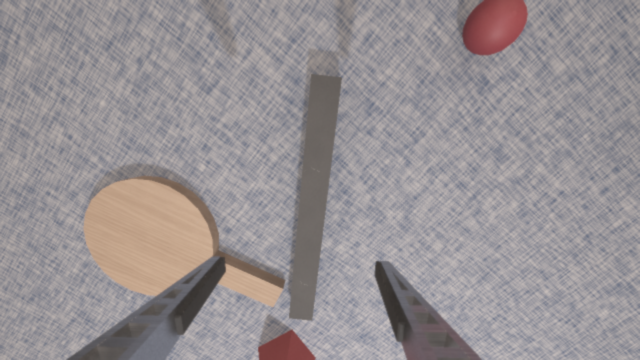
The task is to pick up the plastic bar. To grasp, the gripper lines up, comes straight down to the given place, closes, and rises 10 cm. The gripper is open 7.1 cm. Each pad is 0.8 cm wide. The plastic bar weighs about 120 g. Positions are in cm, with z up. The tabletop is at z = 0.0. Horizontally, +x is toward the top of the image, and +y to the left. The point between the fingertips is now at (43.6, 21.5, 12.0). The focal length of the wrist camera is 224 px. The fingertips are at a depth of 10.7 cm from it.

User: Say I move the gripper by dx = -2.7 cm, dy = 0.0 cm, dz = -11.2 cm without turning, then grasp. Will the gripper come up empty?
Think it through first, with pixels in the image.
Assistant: Open fingertips: (276, 220) and (347, 221)
Their height above the table: 0.8 cm
Way in: clear.
The fingers overlap it by 1.6 cm from their tips.
Width at the pads: 2.4 cm
Once gripped, the pads press on it about 5° from head-on.
Weight: about 120 g
Center of mass: (312, 209), 1.4 cm horizontally from the middle of where it's gripped
The pads can hold that.
Answer: No

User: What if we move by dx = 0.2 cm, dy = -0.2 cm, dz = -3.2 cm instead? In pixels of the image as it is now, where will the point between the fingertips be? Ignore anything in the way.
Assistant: (308, 231)

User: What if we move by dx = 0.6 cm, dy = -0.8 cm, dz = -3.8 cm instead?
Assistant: (318, 220)

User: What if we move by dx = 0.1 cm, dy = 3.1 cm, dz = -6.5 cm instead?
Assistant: (267, 212)

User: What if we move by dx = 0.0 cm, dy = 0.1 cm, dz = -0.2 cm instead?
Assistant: (297, 264)

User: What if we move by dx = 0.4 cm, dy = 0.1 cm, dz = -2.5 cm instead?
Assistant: (302, 233)

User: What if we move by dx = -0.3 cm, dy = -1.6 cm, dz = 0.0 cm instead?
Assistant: (334, 272)
